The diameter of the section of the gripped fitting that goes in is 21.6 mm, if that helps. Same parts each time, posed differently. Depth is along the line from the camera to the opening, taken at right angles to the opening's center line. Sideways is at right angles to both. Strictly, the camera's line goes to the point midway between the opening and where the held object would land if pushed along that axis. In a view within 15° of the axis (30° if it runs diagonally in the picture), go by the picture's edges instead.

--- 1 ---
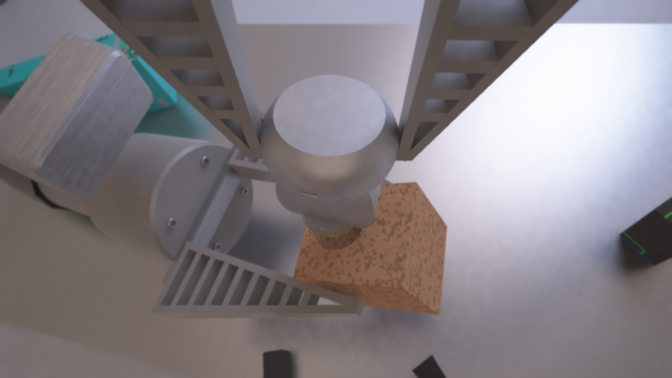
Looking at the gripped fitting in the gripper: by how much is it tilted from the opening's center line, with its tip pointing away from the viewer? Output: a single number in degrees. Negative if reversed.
19
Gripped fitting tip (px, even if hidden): (331, 217)

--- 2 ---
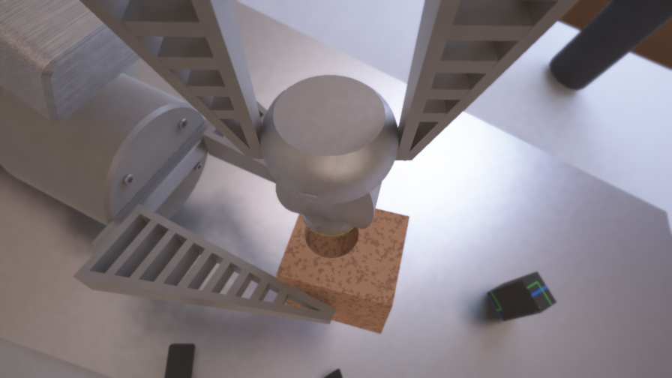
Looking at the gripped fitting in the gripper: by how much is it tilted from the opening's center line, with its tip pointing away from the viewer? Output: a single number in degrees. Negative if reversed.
0
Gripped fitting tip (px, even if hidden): (331, 217)

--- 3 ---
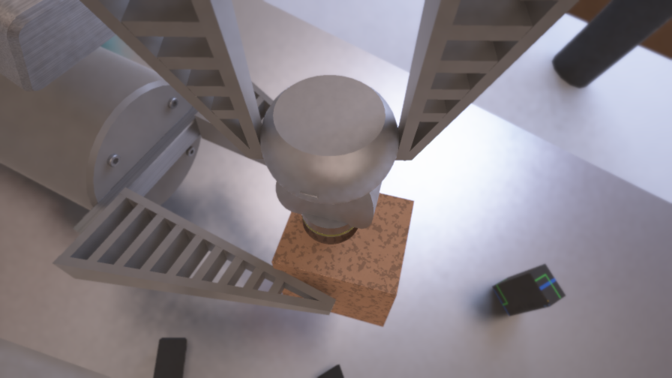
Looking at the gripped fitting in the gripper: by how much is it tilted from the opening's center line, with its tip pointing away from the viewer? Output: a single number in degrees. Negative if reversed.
0
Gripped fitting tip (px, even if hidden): (331, 217)

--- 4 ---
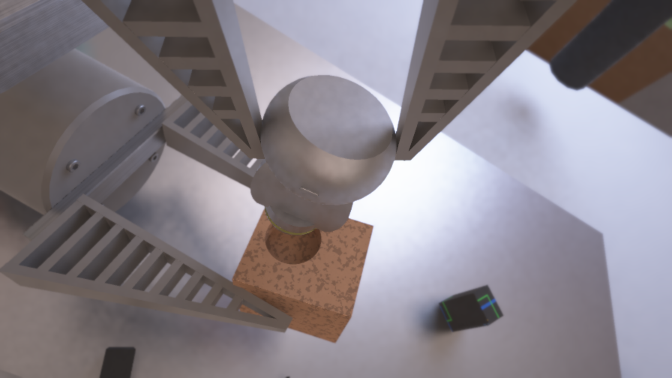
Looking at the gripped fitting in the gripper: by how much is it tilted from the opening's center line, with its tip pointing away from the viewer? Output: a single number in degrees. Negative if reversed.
0
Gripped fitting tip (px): (290, 214)

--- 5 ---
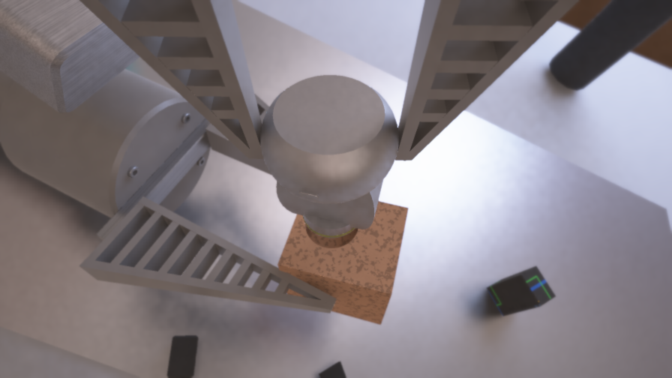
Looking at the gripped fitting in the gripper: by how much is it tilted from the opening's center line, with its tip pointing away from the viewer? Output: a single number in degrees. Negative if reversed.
0
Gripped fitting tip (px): (332, 218)

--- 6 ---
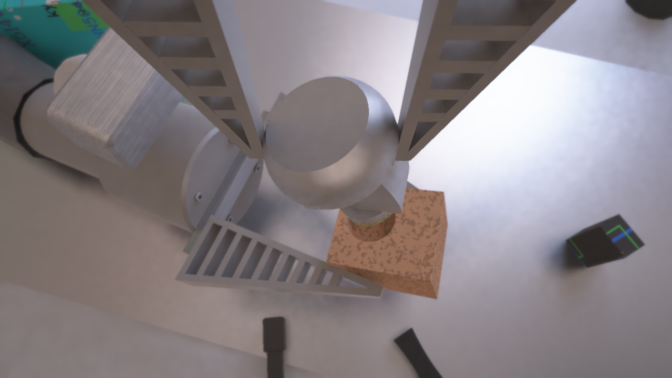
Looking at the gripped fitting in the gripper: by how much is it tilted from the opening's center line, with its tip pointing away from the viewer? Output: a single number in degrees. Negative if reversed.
-2
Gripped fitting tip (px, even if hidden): (373, 203)

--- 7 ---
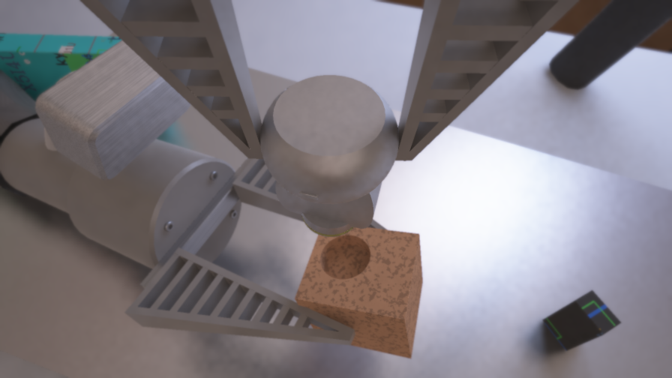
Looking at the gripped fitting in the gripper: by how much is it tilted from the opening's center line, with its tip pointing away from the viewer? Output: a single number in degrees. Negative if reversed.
12
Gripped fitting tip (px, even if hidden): (331, 217)
